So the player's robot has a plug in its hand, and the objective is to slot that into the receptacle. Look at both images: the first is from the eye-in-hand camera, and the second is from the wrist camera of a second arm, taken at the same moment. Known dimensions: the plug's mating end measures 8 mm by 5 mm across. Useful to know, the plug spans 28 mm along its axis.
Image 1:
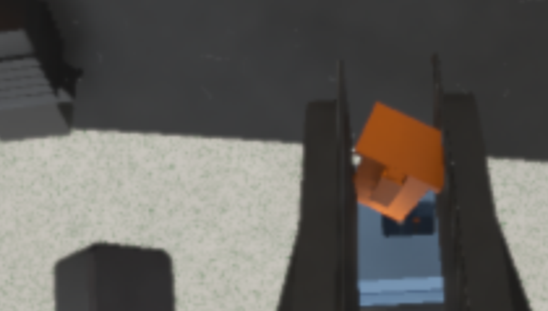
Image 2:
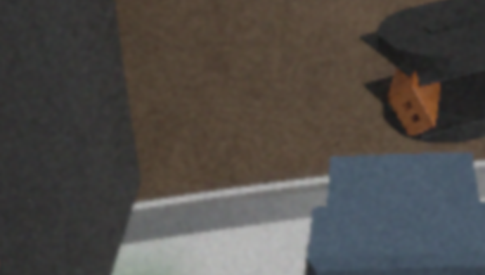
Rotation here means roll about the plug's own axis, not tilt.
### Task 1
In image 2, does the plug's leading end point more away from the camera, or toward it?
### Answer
Toward

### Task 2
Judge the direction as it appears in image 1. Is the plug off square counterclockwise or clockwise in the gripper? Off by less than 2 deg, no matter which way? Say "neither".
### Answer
Clockwise

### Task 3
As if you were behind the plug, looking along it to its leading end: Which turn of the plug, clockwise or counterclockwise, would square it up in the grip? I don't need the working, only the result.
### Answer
Counterclockwise
